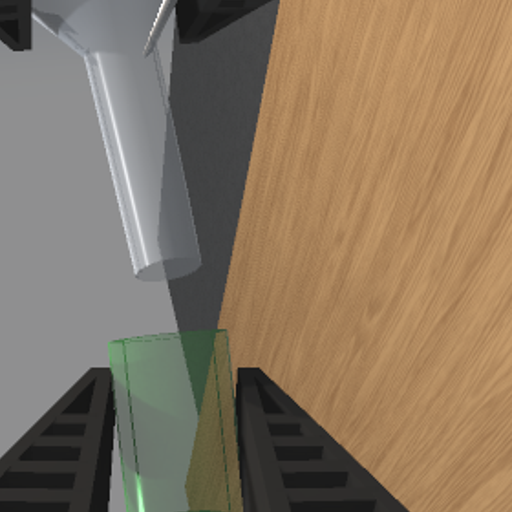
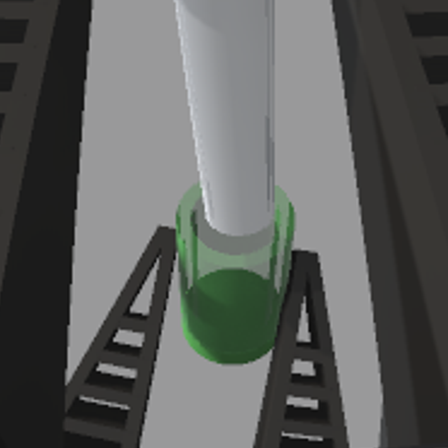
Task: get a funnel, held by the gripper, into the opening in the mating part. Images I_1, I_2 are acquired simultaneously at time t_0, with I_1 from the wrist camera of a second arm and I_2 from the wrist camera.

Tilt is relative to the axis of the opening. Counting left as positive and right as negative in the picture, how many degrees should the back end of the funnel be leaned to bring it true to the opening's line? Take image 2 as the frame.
-4.4°

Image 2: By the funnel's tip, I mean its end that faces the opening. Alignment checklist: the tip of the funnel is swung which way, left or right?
right

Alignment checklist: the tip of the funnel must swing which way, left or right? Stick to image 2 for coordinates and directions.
left

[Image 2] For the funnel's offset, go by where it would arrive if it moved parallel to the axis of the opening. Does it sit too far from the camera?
No.

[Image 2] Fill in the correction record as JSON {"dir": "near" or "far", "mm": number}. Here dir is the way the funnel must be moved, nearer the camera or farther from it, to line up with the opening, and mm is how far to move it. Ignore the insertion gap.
{"dir": "far", "mm": 6.1}

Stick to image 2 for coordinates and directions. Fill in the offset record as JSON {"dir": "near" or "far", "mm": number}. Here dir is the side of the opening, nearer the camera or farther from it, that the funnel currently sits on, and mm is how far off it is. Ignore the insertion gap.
{"dir": "near", "mm": 6.1}

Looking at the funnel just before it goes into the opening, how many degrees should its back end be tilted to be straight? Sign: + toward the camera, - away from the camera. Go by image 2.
+10.3°

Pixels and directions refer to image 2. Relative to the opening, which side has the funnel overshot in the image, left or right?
Right

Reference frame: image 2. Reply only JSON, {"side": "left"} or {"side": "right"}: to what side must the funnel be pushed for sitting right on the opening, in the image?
{"side": "left"}
